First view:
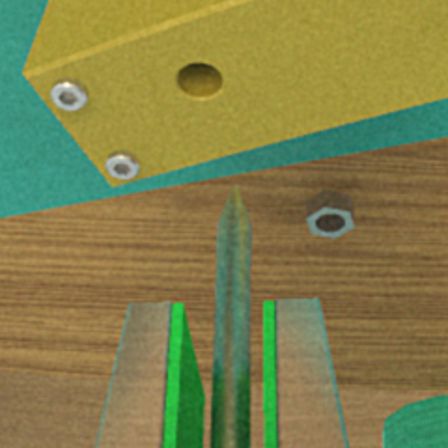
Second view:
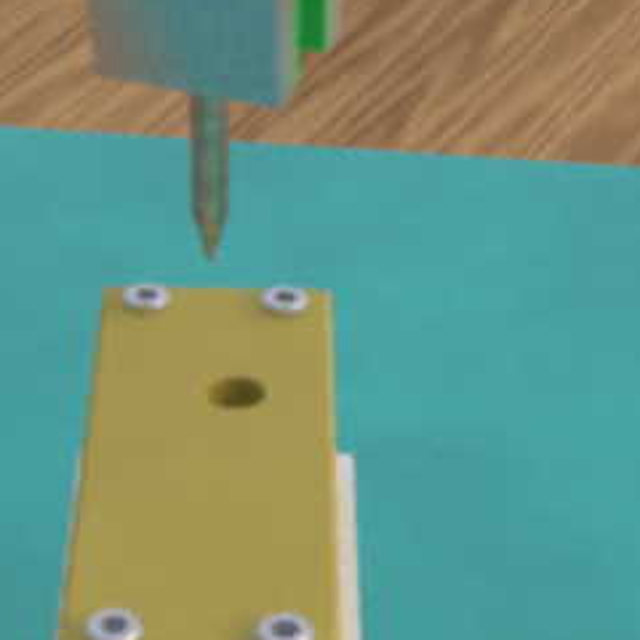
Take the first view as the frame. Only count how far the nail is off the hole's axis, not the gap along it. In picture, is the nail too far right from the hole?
Yes
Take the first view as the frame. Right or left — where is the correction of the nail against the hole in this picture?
Left
